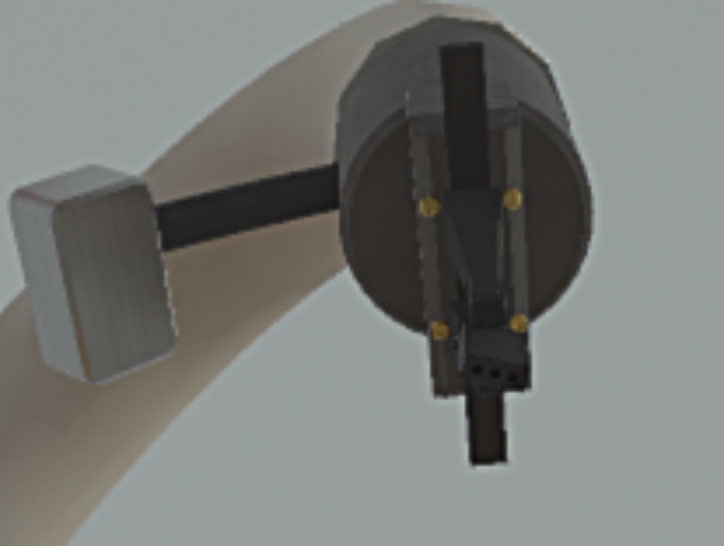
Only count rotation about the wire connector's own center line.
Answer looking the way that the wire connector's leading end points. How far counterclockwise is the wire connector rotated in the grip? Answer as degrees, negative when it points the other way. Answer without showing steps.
17
